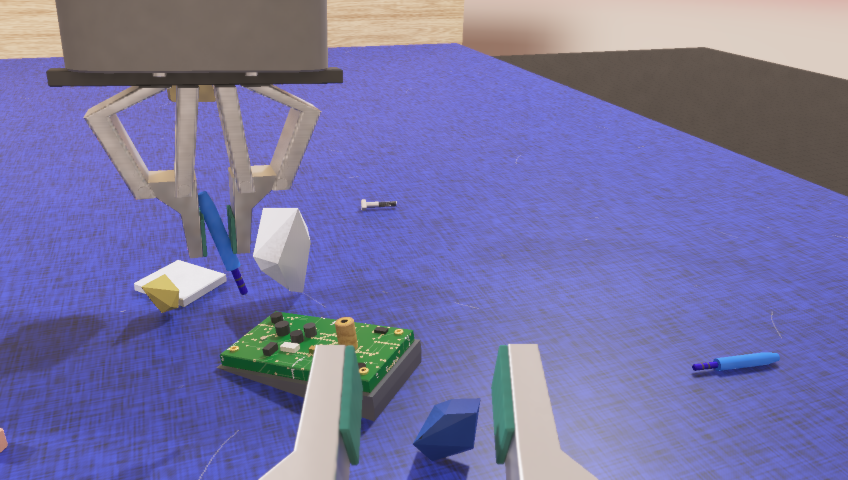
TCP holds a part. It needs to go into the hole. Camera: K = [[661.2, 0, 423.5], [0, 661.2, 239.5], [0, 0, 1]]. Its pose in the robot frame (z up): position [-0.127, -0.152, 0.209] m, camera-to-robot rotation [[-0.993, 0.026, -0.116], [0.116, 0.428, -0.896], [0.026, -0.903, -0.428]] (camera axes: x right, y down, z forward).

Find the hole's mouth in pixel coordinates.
(344, 321)

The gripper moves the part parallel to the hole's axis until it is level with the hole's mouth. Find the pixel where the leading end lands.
(256, 344)

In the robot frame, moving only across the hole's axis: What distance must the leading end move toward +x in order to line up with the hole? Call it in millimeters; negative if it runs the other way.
-41.4

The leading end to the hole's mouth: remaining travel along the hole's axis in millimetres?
27.1 mm

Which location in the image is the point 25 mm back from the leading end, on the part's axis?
(224, 245)

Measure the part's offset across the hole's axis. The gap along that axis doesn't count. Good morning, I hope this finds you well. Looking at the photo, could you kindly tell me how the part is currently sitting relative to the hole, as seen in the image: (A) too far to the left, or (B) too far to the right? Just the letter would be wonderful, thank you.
A

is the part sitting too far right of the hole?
no

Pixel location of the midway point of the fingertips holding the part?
(218, 247)

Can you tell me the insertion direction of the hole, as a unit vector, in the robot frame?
[-0.13, 0.08, -0.99]

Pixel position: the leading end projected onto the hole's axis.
(335, 271)

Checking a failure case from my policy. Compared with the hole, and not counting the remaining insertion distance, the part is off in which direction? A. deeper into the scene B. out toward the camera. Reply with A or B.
B

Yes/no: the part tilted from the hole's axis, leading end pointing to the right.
yes

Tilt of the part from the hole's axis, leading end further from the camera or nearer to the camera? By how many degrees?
0.0°

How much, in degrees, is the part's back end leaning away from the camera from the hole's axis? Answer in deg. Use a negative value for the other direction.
0.0

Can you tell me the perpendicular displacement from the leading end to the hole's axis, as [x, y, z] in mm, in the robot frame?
[-41.4, -10.3, 4.5]

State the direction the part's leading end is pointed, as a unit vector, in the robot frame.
[-0.28, 0.05, -0.96]

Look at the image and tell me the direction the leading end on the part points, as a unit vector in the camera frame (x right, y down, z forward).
[0.26, 0.88, 0.40]

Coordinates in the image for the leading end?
(244, 293)
